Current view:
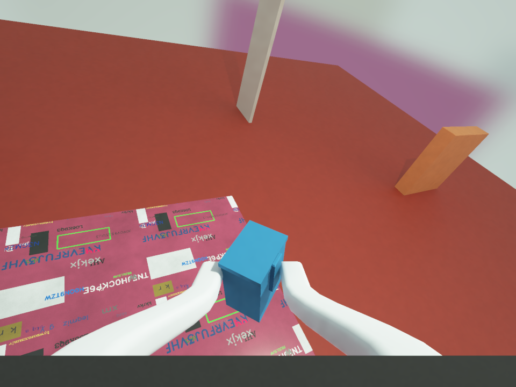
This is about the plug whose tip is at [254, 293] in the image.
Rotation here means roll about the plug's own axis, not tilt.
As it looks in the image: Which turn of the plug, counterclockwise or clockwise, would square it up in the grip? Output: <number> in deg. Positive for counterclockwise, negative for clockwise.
+28
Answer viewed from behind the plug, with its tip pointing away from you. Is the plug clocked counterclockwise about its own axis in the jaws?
no
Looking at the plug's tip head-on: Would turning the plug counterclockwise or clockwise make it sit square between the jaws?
clockwise
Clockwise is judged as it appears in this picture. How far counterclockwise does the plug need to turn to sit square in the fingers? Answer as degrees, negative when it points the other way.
+28
